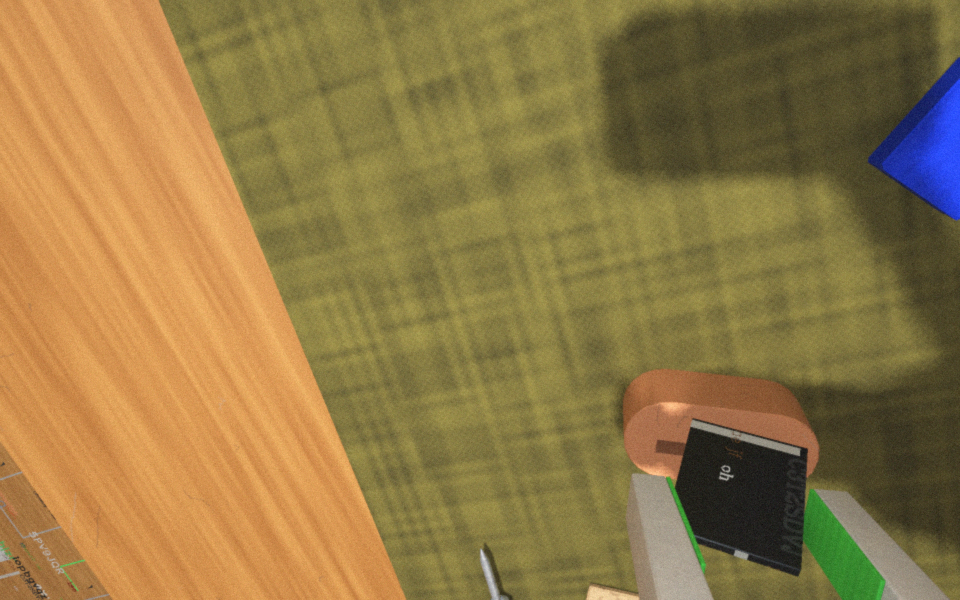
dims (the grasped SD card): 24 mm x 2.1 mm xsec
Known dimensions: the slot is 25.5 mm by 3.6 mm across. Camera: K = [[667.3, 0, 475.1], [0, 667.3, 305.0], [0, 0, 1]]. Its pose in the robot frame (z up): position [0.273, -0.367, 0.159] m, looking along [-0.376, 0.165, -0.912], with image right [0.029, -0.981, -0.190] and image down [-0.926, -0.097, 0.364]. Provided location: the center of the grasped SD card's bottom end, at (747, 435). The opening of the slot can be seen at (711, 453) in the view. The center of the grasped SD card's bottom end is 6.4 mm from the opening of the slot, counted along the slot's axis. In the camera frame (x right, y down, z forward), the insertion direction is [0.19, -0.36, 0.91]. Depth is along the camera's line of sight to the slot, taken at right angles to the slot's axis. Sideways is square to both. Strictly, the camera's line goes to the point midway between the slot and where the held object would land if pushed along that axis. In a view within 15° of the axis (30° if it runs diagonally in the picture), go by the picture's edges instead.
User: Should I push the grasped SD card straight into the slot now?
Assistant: Not yet. Tilt the grasped SD card's rear end 17° right and 7° towards the camera, pivoting on its leading end. Move the grasped SD card 9 mm left and 7 mm away from the camera. Then push it straight in.
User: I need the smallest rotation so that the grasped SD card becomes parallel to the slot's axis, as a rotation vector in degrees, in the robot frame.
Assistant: [13, 13, 0]
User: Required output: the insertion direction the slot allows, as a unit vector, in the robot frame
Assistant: [0.00, 0.00, -1.00]
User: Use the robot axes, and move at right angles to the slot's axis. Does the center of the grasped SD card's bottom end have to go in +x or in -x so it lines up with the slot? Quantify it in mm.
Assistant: -x, 10 mm
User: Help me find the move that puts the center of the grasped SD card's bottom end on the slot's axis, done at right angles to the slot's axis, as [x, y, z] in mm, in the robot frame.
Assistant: [-9.9, 5.3, 0.0]
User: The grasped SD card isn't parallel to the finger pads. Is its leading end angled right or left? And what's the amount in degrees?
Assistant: right, 19°
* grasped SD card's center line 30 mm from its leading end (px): (730, 542)
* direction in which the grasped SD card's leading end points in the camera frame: [0.41, -0.52, 0.75]
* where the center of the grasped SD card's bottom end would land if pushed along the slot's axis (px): (742, 420)
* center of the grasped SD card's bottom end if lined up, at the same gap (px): (715, 469)
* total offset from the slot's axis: 11 mm
